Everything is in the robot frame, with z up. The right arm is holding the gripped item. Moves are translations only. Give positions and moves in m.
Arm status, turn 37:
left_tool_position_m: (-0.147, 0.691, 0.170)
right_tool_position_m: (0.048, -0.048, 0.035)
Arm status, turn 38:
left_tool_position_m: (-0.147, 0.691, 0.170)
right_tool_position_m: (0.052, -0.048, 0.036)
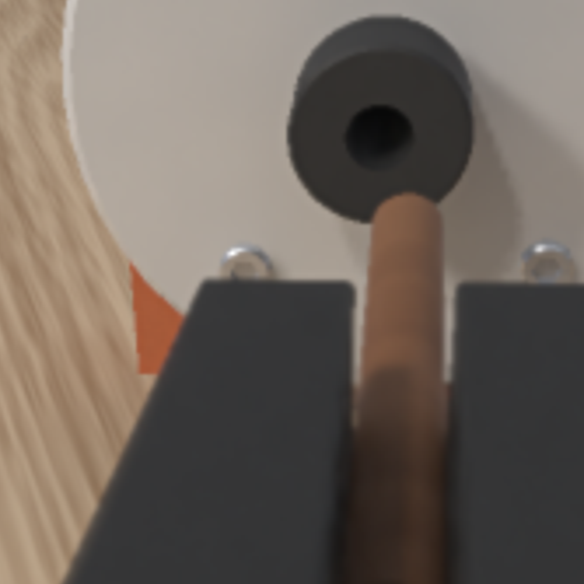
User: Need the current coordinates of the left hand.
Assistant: (-0.147, 0.691, 0.170)
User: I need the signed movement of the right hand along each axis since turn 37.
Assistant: (0.004, 0.000, 0.001)
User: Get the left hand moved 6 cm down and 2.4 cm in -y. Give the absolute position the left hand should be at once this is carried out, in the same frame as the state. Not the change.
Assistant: (-0.147, 0.667, 0.110)
